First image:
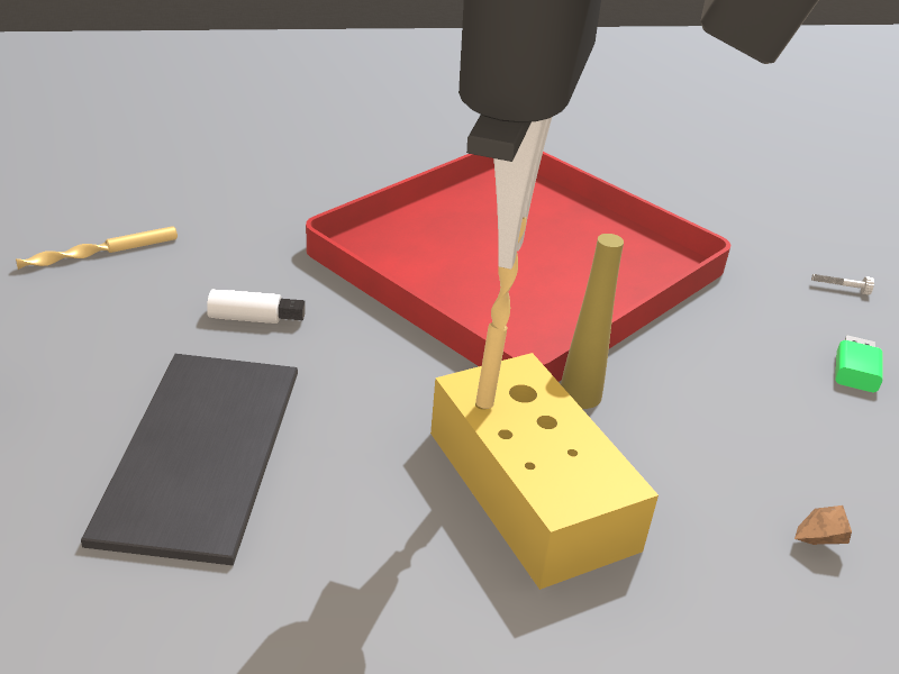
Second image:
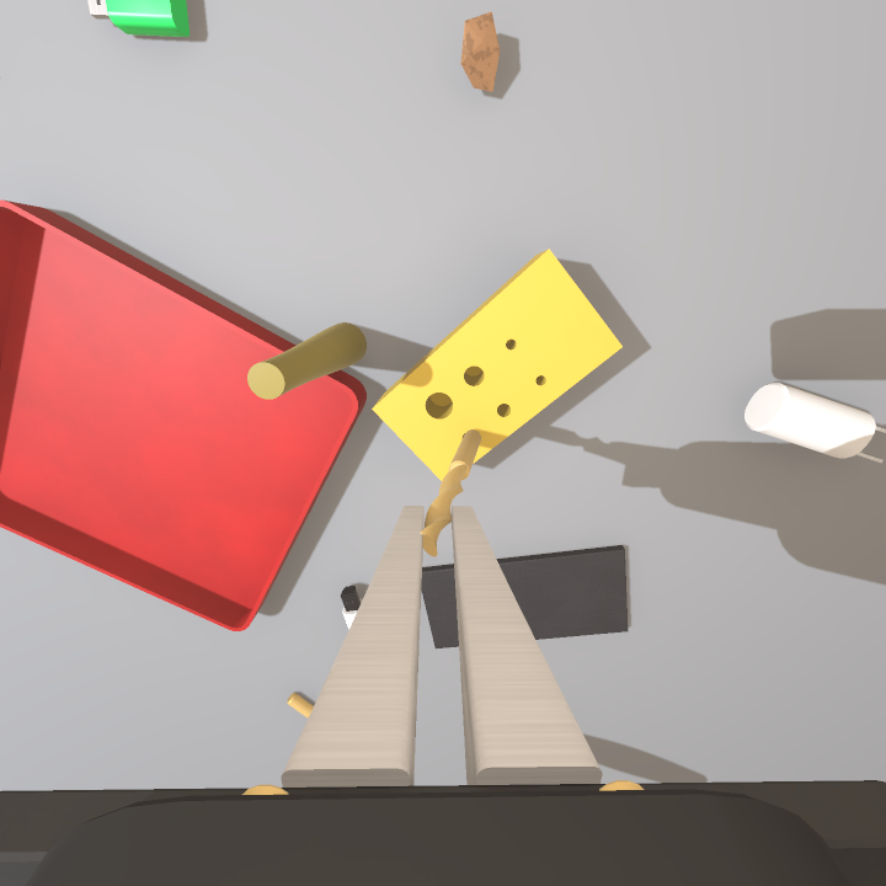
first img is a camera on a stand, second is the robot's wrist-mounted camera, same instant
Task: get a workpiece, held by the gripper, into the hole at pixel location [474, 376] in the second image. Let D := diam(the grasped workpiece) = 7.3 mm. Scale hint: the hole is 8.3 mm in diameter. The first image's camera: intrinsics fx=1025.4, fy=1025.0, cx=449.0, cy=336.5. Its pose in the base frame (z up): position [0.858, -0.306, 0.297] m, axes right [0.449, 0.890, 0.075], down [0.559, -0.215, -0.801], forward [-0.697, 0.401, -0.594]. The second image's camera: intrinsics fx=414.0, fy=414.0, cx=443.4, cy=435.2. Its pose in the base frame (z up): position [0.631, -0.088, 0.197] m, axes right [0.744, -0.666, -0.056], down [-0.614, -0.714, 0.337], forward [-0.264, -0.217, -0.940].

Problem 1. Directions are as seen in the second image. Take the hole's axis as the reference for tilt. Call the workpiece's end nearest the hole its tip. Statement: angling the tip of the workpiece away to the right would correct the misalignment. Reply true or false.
false
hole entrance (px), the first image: (547, 422)
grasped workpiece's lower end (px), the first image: (484, 404)
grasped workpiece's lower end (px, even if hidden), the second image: (472, 437)
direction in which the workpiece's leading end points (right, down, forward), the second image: [0.20, -0.31, 0.93]
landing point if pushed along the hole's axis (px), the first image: (484, 407)
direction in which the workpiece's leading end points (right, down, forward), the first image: [-0.13, 0.87, 0.48]
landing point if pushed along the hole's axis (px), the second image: (472, 436)

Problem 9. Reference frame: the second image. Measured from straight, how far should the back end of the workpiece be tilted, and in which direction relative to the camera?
2°, away from the camera
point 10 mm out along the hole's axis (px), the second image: (474, 381)
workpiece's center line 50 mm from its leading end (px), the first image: (503, 293)
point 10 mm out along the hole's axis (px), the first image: (550, 403)

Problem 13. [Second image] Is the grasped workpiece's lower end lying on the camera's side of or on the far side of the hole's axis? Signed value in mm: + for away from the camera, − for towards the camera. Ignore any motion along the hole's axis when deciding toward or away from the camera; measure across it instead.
25.8

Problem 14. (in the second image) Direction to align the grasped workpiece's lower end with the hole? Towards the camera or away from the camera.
towards
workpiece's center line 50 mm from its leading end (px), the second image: (451, 488)

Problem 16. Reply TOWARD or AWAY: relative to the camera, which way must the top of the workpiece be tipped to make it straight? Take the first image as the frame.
TOWARD

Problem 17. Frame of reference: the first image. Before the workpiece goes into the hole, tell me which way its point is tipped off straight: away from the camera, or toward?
Toward
